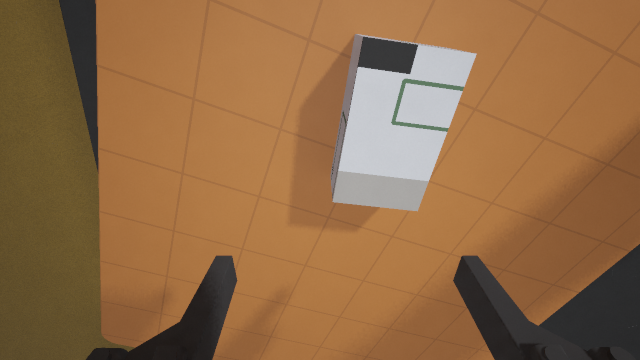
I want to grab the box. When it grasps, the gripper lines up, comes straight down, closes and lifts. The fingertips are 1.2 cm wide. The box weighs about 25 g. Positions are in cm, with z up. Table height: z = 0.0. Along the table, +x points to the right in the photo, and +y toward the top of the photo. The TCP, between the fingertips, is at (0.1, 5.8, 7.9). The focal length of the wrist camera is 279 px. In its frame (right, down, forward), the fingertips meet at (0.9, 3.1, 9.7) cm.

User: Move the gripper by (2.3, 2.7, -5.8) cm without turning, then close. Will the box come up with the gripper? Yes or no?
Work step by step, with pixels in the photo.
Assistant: Open fingertips: (306, 135) and (467, 135)
Their height above the table: 2.1 cm
Way in: clear.
The fingers overlap it by 0.8 cm from their tips.
Width at the pads: 4.6 cm
Once gripped, the pads press on it about 5° from head-on.
Weight: about 25 g
Center of mass: (388, 127), 0.2 cm horizontally from the middle of where it's gripped
The pads can hold that.
Answer: Yes
